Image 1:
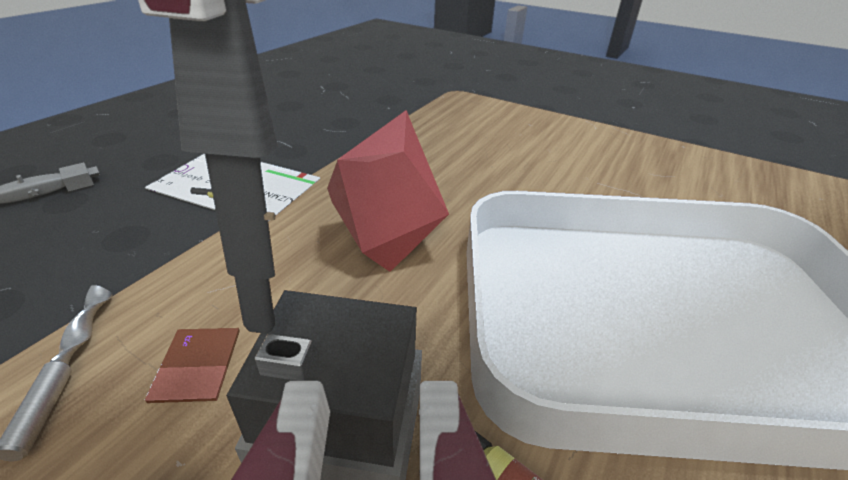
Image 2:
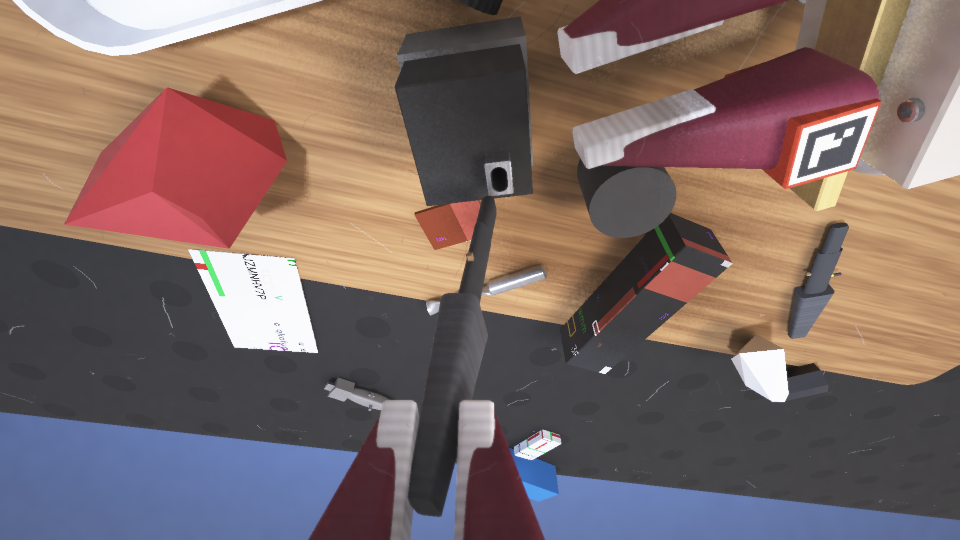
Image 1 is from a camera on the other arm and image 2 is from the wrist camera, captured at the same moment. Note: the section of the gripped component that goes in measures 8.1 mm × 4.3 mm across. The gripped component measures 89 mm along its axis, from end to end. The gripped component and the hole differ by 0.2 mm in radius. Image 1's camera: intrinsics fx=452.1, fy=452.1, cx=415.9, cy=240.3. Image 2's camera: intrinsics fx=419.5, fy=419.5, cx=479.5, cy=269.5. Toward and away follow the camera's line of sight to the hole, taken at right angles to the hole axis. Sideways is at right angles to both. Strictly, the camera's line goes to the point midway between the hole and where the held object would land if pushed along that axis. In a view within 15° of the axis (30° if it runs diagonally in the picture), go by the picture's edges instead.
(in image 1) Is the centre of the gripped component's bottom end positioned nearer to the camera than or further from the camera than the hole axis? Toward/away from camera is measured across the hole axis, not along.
Further

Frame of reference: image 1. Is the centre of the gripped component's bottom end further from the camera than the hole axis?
Yes

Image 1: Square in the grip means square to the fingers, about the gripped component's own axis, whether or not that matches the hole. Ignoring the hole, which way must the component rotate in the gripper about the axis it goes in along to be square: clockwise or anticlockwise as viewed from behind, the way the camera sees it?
clockwise

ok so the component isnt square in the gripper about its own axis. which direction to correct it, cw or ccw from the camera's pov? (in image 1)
cw

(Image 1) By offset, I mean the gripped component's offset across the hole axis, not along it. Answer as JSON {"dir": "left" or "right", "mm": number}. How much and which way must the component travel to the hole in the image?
{"dir": "right", "mm": 4.1}

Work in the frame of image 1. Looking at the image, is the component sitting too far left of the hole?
Yes

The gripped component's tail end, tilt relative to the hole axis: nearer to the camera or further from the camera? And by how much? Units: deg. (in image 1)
7° further

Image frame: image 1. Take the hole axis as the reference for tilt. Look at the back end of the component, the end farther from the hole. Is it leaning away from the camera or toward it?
Away

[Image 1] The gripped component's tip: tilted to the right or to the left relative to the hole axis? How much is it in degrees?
5° left

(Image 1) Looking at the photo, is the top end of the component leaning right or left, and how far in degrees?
Right, 5°
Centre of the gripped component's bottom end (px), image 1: (260, 328)
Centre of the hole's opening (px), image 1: (283, 348)
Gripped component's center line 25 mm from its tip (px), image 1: (246, 243)
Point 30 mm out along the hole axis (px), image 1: (260, 255)
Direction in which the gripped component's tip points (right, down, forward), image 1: [-0.05, 0.87, 0.50]
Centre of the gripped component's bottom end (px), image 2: (489, 203)
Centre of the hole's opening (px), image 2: (499, 179)
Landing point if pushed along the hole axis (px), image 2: (489, 201)
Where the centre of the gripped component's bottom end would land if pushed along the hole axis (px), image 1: (261, 332)

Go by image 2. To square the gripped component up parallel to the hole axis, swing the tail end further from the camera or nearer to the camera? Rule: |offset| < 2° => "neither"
neither

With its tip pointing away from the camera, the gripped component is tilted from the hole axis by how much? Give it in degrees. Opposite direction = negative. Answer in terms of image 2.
-1

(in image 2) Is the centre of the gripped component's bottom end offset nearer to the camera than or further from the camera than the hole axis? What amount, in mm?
7.8 mm further

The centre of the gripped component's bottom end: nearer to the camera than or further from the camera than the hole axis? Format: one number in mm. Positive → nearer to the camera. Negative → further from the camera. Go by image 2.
-7.8
